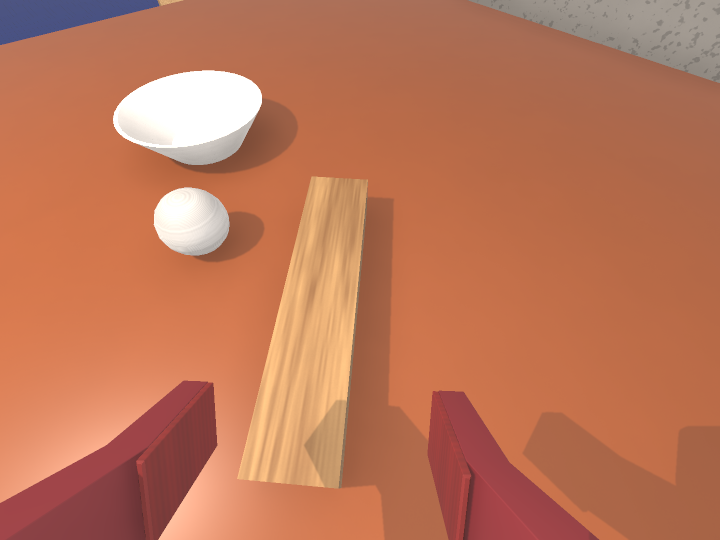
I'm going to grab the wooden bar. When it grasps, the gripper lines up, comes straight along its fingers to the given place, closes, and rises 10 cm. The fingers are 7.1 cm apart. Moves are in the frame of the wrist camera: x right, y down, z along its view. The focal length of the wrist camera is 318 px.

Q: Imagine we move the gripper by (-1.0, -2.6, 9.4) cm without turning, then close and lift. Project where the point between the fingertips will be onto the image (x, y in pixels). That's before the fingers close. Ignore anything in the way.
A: (323, 306)

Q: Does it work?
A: Yes

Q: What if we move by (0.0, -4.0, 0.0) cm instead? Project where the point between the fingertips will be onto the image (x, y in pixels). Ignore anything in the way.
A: (322, 298)

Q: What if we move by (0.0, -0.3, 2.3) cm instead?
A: (329, 385)

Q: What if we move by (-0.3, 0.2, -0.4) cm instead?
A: (312, 429)

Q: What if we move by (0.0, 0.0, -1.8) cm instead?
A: (314, 448)

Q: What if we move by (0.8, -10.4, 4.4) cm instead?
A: (350, 153)

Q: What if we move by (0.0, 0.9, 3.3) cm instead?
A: (331, 404)

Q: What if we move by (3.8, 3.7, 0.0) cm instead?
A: (438, 531)

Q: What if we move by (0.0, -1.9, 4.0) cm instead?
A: (332, 336)
